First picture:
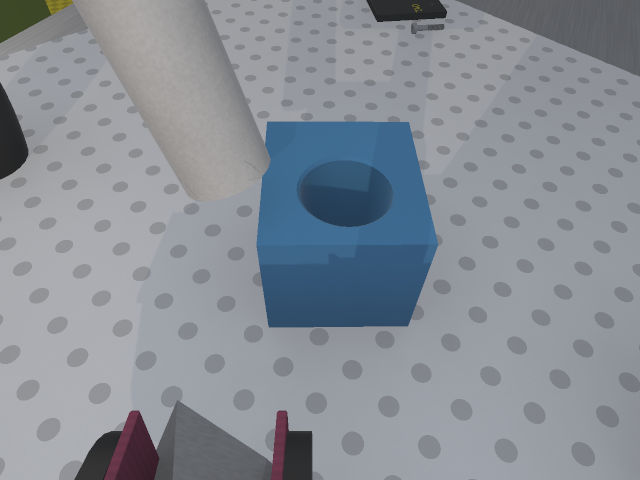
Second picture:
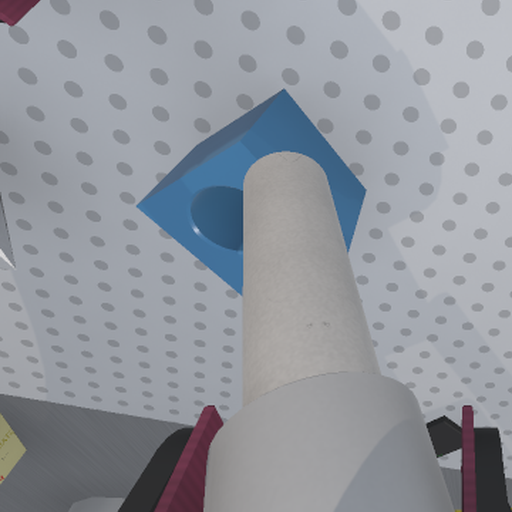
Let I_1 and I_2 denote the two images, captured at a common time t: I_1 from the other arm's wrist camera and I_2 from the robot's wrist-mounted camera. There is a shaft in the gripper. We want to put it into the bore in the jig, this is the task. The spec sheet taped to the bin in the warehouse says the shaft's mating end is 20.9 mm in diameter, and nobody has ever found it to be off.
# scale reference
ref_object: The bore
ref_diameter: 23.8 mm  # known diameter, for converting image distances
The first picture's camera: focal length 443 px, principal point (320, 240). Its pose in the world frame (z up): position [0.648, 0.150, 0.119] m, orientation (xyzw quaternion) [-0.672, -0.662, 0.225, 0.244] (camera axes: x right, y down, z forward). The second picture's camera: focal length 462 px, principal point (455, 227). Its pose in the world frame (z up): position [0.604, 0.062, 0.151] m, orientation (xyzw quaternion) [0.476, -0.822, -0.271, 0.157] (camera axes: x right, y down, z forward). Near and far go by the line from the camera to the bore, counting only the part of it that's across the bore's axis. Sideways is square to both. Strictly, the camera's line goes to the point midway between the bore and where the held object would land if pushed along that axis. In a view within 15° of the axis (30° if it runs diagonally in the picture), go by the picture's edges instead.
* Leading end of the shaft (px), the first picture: (227, 173)
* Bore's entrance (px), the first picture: (346, 189)
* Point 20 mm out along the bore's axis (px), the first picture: (352, 123)
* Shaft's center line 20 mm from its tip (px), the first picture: (187, 92)
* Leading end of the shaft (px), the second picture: (287, 188)
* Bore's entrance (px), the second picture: (231, 221)
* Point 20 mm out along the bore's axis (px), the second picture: (201, 266)
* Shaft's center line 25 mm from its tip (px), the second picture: (295, 244)
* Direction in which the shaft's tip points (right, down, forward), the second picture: [-0.34, -0.56, 0.75]
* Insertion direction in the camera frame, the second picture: [0.00, -0.59, 0.80]
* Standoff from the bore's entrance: 8.7 mm
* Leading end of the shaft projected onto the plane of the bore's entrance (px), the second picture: (296, 171)
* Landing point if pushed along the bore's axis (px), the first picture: (232, 199)

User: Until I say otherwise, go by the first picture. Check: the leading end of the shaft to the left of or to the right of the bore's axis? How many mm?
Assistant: 28.4 mm left

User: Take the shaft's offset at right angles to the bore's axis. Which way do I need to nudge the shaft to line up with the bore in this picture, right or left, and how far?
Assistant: Right, 28.4 mm

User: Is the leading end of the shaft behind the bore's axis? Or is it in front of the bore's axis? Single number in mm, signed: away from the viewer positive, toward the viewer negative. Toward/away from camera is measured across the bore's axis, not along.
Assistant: -2.0

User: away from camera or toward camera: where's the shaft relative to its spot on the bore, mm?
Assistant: toward camera, 2.0 mm

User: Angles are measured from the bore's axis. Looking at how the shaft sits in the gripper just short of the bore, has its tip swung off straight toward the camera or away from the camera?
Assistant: Its tip has swung 11° toward the camera.

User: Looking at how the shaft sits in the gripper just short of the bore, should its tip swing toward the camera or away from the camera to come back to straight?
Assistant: Its tip should swing 11° away from the camera.

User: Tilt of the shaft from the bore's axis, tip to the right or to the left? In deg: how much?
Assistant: 16 deg right

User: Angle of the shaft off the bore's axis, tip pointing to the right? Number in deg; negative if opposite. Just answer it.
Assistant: 16
